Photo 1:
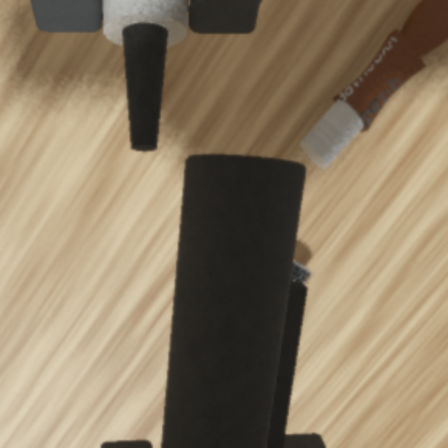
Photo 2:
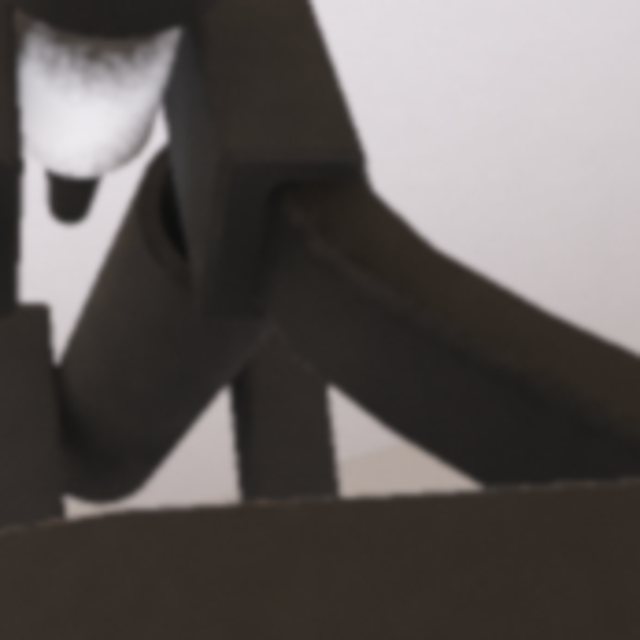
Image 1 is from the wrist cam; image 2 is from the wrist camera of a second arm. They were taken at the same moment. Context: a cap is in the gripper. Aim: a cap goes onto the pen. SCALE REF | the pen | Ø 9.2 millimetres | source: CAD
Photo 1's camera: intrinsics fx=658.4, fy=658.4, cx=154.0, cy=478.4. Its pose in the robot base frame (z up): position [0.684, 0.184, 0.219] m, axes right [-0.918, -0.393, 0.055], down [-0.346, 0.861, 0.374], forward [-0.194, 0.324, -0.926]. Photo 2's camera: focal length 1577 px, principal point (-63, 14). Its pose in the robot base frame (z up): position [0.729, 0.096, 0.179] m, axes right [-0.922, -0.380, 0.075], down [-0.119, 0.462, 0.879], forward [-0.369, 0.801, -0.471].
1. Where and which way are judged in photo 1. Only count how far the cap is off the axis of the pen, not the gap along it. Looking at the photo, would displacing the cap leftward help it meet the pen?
Yes

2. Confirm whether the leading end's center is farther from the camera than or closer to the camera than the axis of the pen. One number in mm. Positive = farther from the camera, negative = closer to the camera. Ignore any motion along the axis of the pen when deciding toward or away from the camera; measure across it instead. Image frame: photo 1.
+0.7

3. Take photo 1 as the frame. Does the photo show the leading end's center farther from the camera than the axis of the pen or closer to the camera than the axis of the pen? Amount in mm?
0.7 mm farther

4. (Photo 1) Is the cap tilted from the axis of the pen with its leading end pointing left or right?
Right

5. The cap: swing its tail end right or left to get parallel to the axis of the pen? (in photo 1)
Right

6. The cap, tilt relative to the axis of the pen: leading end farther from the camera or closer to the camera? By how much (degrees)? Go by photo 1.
7° closer

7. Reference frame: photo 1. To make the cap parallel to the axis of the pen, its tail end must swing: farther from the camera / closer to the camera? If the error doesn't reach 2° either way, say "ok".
Closer

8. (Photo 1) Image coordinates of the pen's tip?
(144, 148)

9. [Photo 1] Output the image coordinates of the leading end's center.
(245, 161)

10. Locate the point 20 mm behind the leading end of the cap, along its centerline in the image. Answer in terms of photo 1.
(223, 354)

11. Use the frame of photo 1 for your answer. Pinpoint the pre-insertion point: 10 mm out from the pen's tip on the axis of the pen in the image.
(142, 251)

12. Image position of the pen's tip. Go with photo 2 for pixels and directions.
(69, 206)

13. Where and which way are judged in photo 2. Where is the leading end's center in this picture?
(235, 210)

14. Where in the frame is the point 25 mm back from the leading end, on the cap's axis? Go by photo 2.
(161, 332)

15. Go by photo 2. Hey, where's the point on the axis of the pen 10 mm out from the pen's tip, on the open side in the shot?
(59, 280)

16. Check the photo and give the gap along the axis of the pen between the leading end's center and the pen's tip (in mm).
1.0

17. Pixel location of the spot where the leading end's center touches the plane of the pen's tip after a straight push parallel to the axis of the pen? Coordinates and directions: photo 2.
(238, 202)

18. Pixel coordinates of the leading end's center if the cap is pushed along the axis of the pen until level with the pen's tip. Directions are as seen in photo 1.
(246, 150)

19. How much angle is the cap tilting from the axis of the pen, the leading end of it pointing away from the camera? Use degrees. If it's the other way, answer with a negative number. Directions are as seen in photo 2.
-6

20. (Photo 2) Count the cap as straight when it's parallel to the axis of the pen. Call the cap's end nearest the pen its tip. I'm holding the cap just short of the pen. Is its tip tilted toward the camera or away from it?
Toward the camera.
